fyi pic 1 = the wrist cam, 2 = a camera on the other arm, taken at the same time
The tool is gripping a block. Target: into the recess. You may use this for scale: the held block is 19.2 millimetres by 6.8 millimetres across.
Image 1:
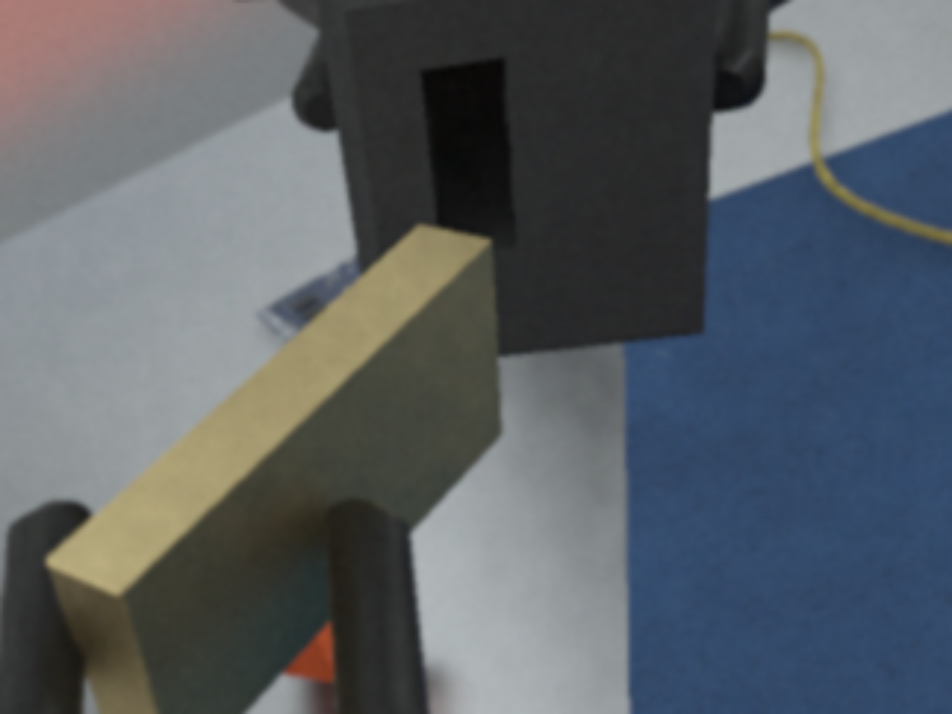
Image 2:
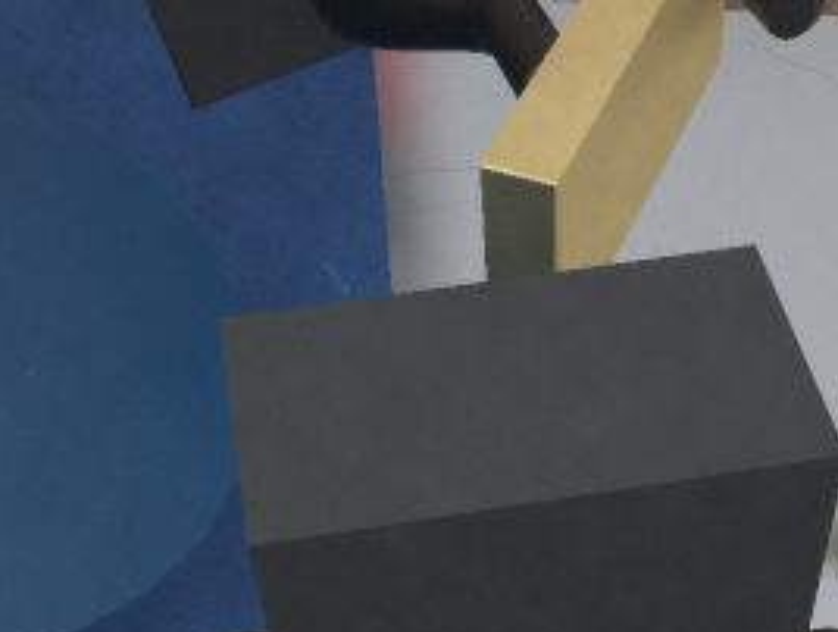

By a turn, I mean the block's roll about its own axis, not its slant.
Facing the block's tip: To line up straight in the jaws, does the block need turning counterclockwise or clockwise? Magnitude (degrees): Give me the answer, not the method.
Counterclockwise, 13°

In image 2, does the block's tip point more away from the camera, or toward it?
Toward
